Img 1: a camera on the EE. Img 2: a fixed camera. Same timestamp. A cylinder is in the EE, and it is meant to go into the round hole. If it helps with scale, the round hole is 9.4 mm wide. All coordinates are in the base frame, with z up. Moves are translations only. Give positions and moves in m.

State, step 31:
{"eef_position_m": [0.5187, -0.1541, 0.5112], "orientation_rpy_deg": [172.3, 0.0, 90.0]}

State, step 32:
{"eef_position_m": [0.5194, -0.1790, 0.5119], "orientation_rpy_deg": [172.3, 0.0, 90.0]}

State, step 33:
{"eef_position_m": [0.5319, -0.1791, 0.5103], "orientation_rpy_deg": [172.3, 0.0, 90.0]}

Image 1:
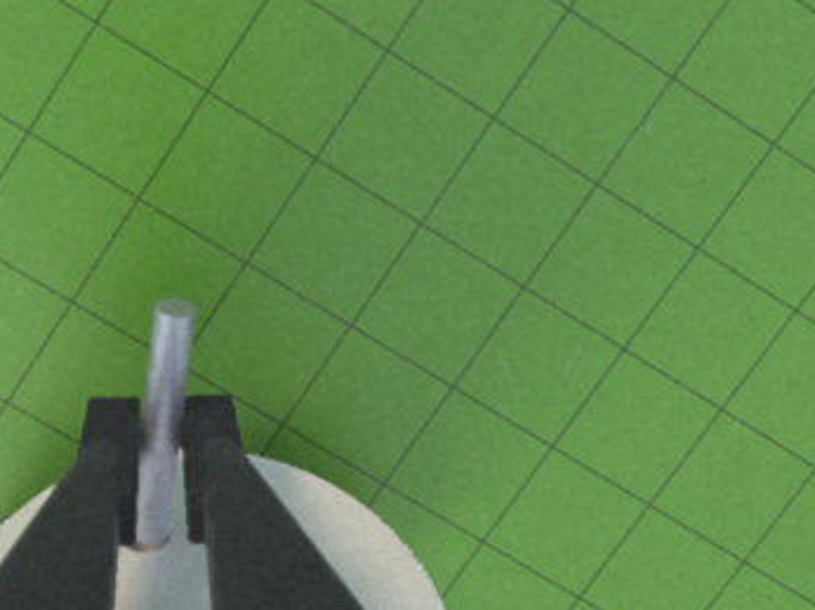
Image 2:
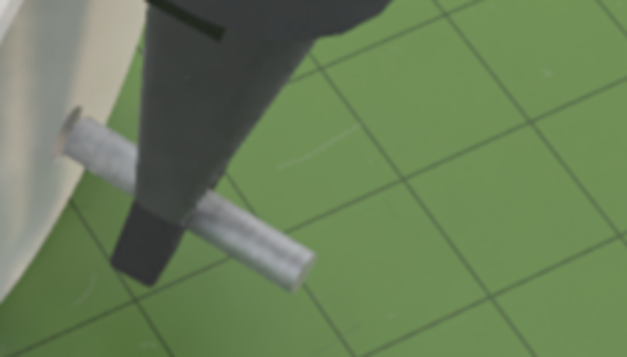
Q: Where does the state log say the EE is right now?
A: [0.5319, -0.1791, 0.5103]
